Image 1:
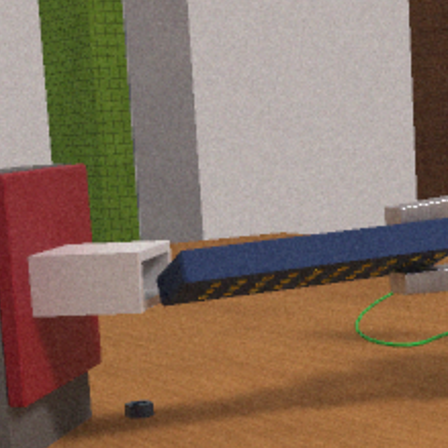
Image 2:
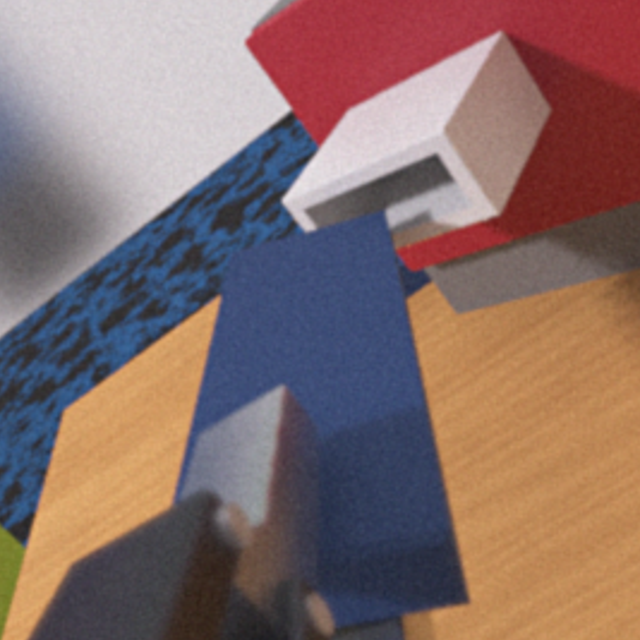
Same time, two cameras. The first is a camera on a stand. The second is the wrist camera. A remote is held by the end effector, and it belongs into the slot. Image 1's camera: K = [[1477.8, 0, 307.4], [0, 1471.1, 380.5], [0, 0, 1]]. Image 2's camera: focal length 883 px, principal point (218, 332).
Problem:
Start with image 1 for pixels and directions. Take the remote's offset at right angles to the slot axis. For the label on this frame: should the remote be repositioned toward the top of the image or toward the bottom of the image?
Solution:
Top
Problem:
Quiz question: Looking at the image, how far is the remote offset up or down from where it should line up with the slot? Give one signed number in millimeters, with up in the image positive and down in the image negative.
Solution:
-2.1 mm
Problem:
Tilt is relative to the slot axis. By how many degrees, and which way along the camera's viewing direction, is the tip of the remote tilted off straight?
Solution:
31° toward the camera
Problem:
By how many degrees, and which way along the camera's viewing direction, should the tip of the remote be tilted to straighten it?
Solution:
31° away from the camera
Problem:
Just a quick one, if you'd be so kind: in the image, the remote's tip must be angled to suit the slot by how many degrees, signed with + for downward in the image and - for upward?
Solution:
-5°
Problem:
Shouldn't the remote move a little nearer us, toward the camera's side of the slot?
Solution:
No
